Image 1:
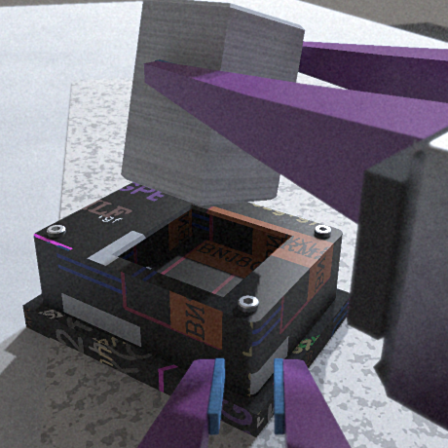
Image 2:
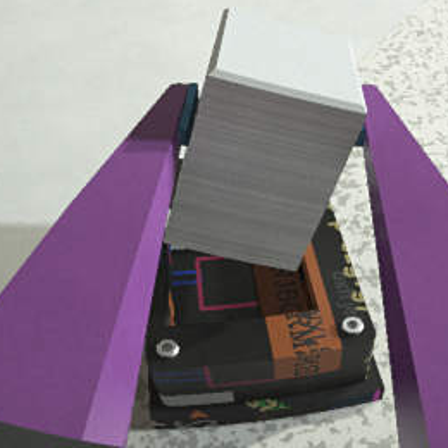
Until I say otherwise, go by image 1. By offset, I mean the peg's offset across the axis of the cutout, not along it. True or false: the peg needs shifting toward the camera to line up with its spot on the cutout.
True
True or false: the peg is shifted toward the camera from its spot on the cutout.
False
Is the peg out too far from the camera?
Yes
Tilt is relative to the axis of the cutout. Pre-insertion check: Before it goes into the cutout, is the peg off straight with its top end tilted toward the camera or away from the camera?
Its top end is tilted 15° away from the camera.
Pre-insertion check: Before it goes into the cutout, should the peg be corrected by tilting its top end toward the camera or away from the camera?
Its top end should be tilted 15° toward the camera.
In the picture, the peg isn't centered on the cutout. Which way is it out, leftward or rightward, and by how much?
Leftward, 1.7 mm
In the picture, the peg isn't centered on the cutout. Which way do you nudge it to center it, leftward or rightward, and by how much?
Rightward, 1.7 mm
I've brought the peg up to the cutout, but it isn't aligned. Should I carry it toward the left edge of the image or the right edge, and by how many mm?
The right edge, 1.7 mm
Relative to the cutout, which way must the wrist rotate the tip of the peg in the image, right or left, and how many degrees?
Right, 9 degrees
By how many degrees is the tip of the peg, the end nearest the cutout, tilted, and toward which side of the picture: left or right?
9° to the left
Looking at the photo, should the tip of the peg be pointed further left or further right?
It should be pointed further right.
